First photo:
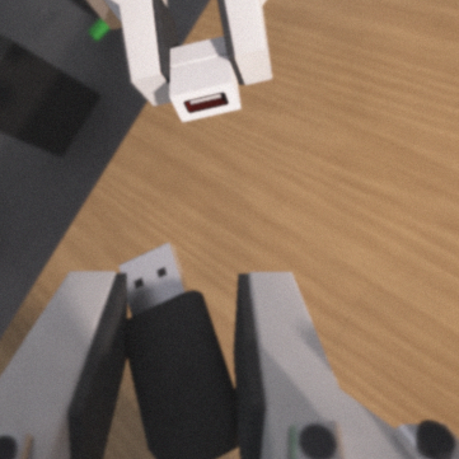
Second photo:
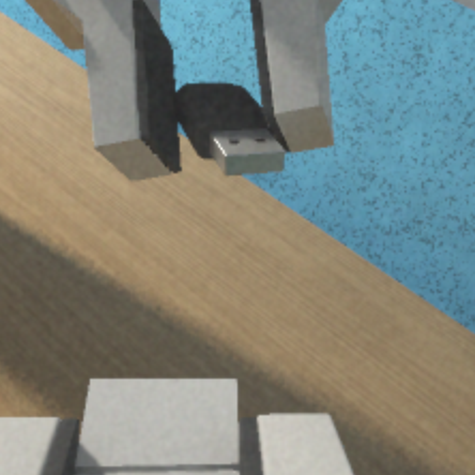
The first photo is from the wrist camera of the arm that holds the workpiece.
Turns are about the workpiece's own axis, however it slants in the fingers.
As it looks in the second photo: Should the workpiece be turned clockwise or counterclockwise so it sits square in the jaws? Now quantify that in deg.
Counterclockwise, 17°
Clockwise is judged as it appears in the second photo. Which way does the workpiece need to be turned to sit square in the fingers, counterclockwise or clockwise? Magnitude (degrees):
Counterclockwise, 17°
